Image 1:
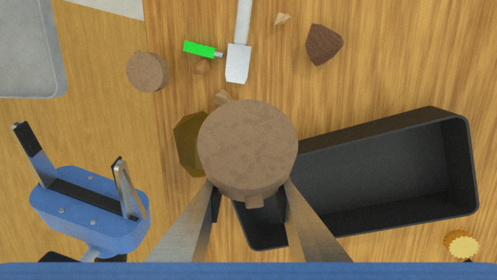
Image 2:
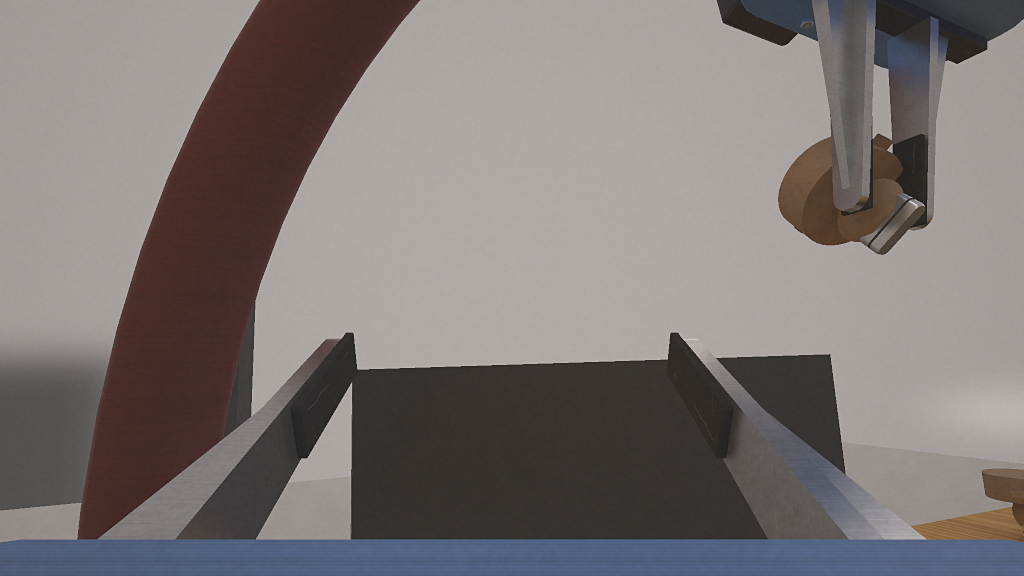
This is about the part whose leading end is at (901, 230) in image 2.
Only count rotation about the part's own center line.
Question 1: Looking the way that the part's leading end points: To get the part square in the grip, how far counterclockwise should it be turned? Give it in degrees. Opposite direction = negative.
-7

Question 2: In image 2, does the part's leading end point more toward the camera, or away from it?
Toward
